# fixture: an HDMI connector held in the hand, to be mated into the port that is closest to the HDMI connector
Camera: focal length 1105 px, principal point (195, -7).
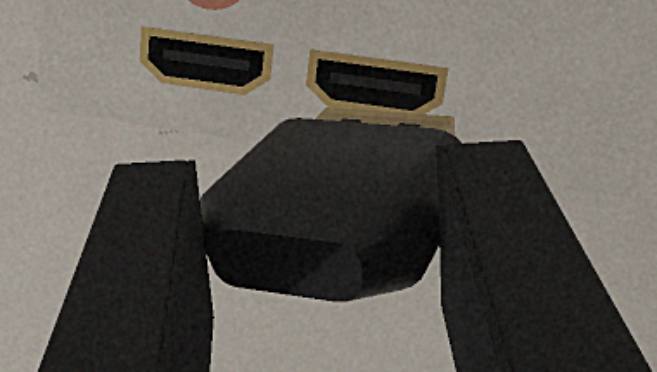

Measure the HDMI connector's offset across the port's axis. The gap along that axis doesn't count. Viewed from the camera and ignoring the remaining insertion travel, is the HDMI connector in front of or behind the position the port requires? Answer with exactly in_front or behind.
in_front
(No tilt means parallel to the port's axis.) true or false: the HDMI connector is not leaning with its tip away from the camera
false
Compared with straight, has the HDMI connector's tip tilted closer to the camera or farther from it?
Farther from the camera.
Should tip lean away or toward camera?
toward
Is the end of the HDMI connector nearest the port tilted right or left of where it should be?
right
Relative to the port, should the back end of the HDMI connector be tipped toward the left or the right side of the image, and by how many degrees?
Toward the right side, 14 degrees
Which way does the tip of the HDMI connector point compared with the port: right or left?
Right
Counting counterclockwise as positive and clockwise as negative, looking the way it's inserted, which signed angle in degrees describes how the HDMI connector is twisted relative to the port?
10°
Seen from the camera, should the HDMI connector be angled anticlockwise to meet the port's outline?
No
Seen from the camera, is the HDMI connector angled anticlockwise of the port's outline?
Yes
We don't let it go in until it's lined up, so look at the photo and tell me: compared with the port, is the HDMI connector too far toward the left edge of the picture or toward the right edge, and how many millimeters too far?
Toward the right edge, 2.0 mm
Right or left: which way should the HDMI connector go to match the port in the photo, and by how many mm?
Left, 2.0 mm
